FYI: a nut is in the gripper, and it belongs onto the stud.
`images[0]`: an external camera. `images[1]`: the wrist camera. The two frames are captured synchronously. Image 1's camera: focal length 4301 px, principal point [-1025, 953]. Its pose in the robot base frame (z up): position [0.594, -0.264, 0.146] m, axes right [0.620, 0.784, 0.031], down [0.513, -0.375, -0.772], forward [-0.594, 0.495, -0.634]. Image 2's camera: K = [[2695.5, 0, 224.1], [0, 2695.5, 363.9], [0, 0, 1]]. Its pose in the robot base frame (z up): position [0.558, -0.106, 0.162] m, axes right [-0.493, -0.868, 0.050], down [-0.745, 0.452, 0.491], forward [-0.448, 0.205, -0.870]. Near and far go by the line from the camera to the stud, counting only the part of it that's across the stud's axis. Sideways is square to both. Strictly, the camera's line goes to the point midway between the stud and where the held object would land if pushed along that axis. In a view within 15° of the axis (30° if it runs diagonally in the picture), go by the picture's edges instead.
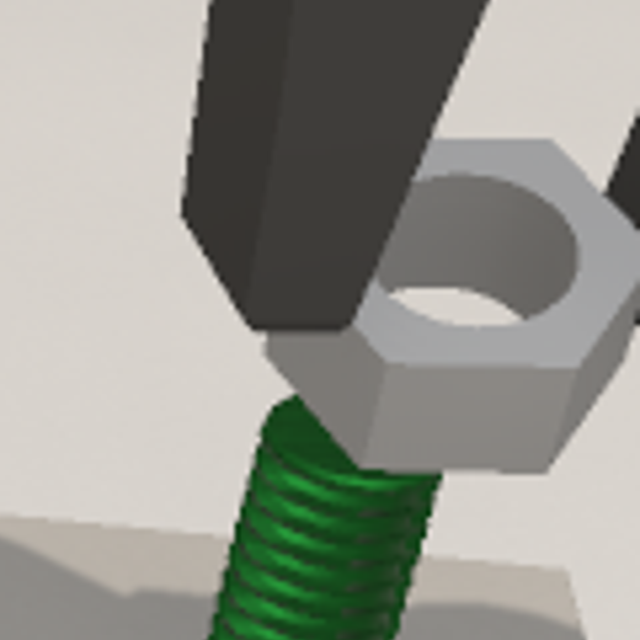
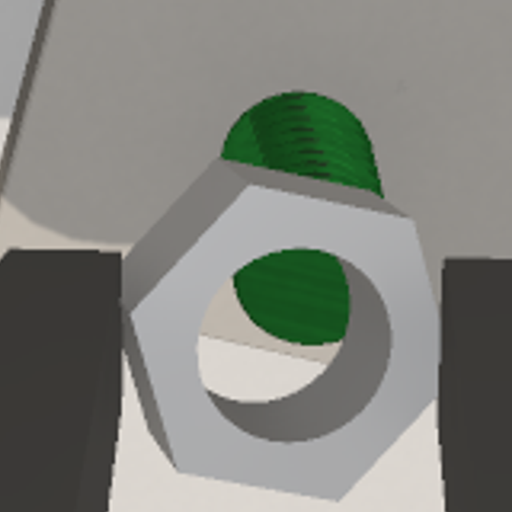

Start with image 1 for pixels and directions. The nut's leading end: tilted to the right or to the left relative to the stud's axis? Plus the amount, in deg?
right, 1°
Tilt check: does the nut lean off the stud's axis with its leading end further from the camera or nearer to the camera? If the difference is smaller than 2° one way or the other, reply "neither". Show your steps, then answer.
If it were straight, the nut would be seen about 61° from end-on
It's seen about 43° from end-on
Its back end leans 61 - 43 = 18° nearer to the camera, so its leading end points further from the camera
So: further
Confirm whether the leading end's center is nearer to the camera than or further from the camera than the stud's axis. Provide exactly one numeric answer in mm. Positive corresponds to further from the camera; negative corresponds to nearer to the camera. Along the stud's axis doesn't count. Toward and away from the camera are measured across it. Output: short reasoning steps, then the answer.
Image 1: leading end at [441, 361], stud at [356, 434]
Image 2: leading end at [258, 310], stud at [316, 275]
Let g be the gap along the axis, d the offset away from image 1's camera, and s the offset to the right in image 1
s ≈ 3.2 mm
In image 1 it looks 4.7 mm out along the axis: 0.86 g + 0.5 d = 4.7
In image 2 it looks -3.5 mm across the axis (right is positive): -0.65 d - 0.76 s = -3.5
Solving: g = 4.5 mm, d = 1.6 mm
So: 1.6
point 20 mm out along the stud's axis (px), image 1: [449, 99]
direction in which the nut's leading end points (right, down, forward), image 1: [0.10, 0.57, 0.82]
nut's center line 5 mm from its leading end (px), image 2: [279, 331]
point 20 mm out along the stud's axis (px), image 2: [346, 454]
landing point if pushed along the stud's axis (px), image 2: [254, 274]
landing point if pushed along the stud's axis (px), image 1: [421, 432]
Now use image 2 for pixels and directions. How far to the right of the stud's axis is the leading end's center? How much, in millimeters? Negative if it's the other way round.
-3.5
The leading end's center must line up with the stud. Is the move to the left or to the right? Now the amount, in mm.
right, 3.5 mm
